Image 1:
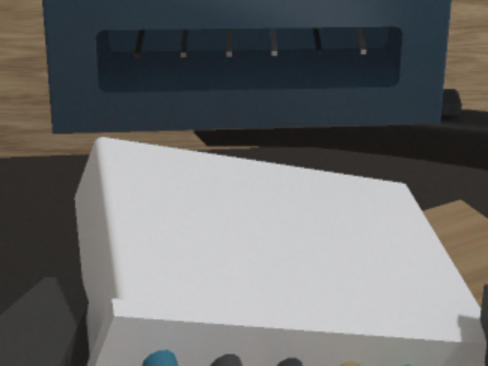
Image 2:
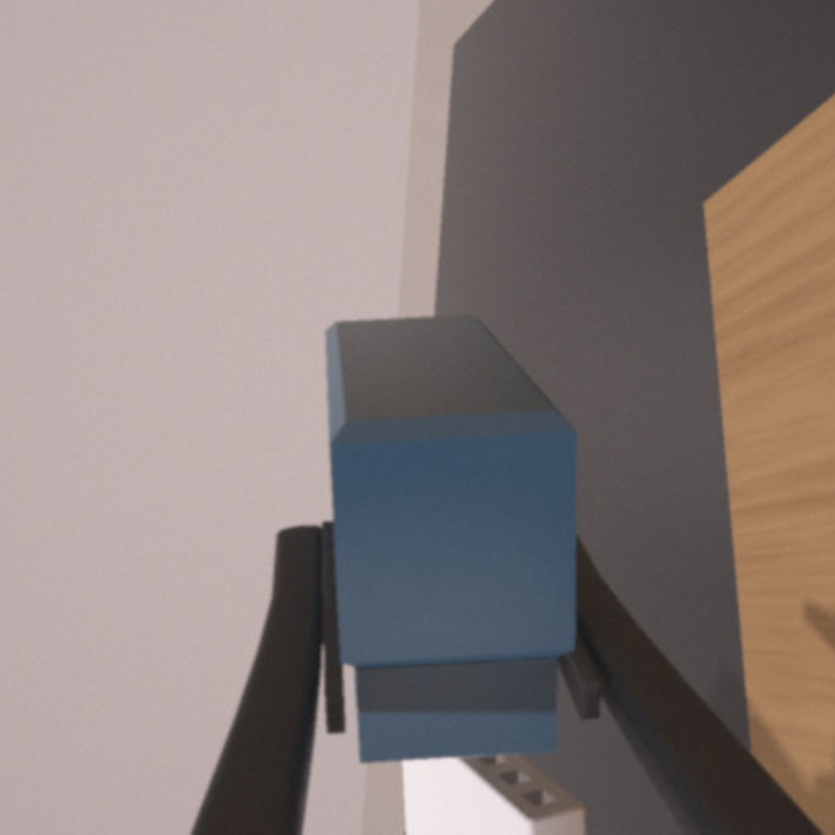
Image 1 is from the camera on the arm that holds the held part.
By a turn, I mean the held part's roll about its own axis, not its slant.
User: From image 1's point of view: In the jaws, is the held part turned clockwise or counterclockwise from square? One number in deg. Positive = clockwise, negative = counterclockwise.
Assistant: 19
